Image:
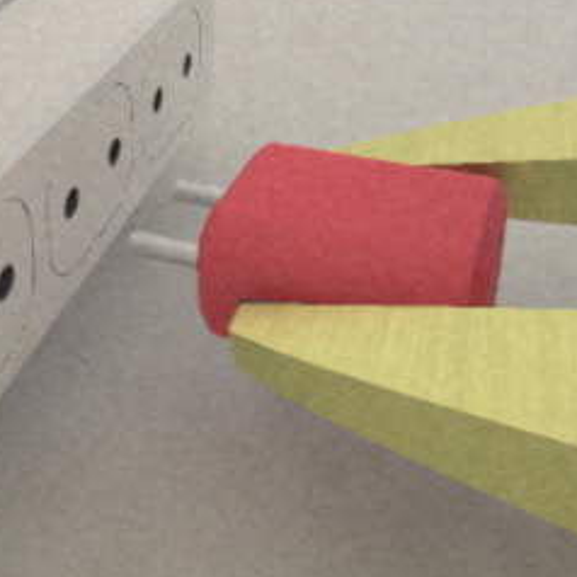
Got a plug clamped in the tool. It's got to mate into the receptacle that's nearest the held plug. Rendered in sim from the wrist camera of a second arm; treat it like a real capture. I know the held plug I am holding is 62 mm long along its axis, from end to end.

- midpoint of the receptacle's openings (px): (94, 176)
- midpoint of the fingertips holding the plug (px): (273, 245)
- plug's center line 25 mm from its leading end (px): (280, 240)
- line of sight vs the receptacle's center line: 68 degrees

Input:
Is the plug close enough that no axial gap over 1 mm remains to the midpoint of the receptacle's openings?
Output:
no
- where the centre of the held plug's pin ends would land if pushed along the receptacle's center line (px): (93, 201)
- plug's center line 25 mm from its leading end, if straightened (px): (282, 242)
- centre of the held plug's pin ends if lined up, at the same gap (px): (155, 189)

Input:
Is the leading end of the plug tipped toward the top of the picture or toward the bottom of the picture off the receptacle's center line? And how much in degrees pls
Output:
1 degree down

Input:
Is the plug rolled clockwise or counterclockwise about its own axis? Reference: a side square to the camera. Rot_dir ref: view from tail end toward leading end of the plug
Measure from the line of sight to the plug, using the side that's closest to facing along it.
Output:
counterclockwise

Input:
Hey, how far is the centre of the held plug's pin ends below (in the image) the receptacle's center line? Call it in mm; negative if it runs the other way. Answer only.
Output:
4.6

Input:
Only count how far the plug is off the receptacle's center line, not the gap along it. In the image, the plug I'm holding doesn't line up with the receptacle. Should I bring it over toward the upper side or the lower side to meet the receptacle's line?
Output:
upper

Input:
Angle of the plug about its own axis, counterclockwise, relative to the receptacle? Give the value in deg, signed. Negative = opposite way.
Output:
-2

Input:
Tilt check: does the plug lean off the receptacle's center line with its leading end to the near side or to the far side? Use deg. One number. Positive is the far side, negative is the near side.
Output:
6

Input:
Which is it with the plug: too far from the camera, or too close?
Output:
Too far from the camera, 2.6 mm.

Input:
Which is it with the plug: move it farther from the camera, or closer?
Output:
Move it closer to the camera, 2.6 mm.
